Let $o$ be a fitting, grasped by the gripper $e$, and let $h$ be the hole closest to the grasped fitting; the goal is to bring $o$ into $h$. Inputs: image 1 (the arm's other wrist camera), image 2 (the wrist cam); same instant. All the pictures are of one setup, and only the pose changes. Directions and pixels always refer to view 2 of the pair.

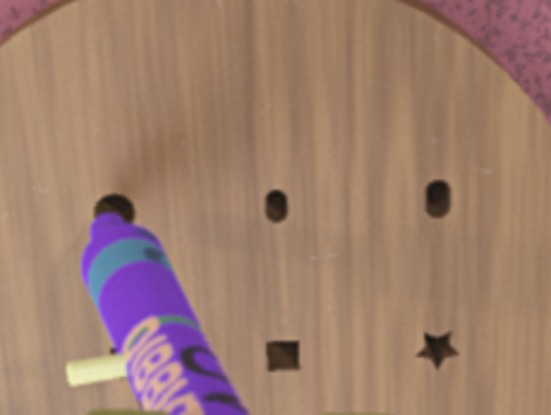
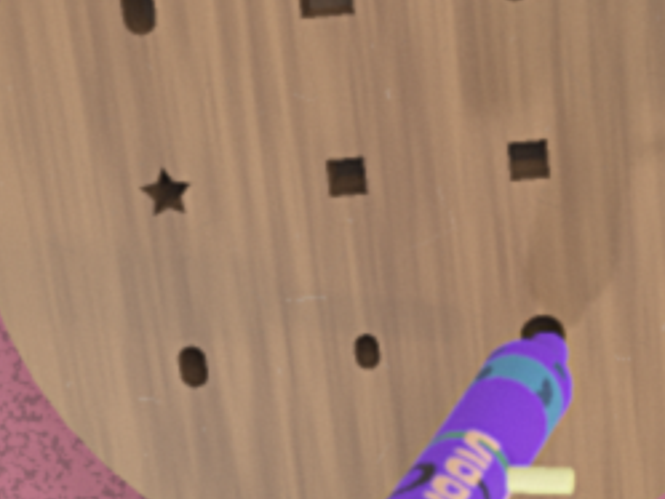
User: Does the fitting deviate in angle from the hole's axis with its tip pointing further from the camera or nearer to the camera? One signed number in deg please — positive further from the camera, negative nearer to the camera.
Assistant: +3

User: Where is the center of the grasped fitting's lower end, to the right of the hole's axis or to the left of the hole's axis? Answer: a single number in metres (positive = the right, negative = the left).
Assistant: +0.0003

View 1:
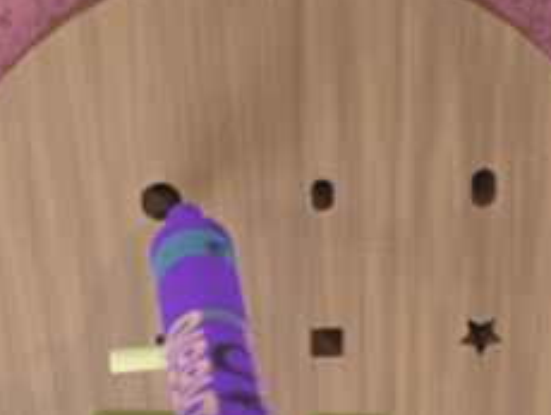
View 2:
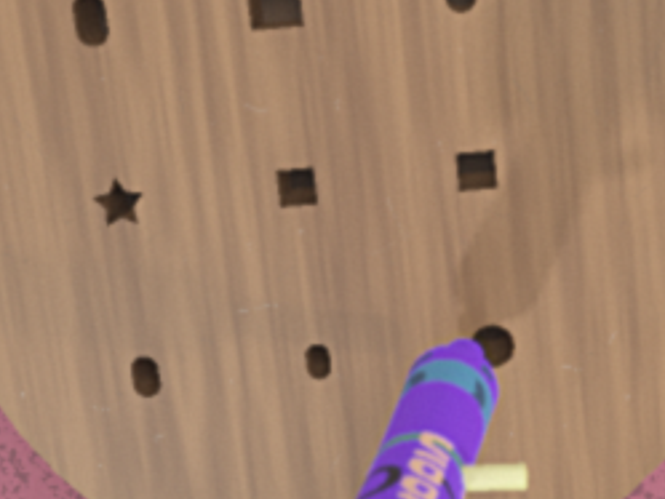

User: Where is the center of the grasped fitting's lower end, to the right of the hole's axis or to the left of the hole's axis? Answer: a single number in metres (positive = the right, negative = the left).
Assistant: -0.0039

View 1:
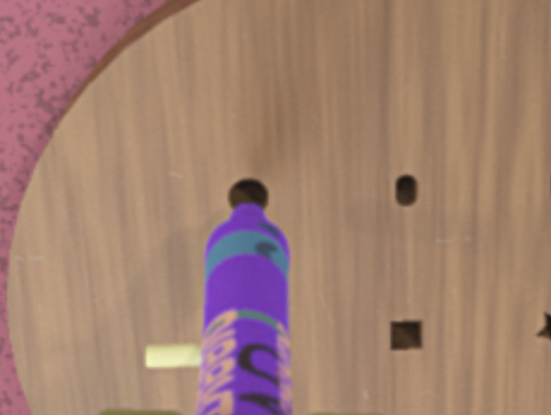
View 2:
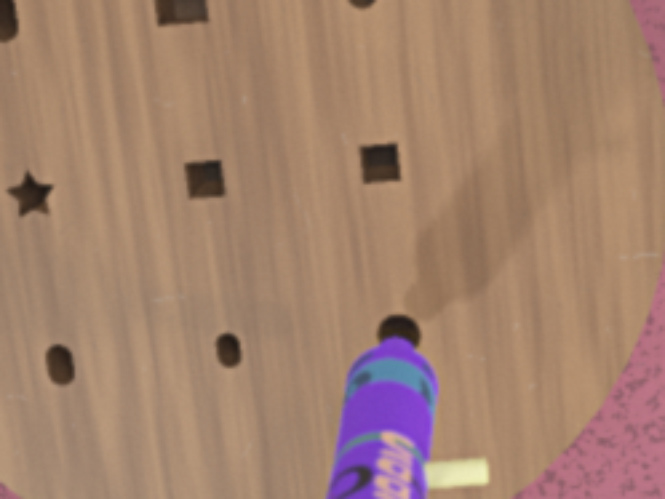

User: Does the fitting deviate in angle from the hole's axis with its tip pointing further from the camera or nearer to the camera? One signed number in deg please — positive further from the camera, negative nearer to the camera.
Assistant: 0

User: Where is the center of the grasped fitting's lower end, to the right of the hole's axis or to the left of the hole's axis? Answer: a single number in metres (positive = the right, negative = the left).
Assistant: 0.0000
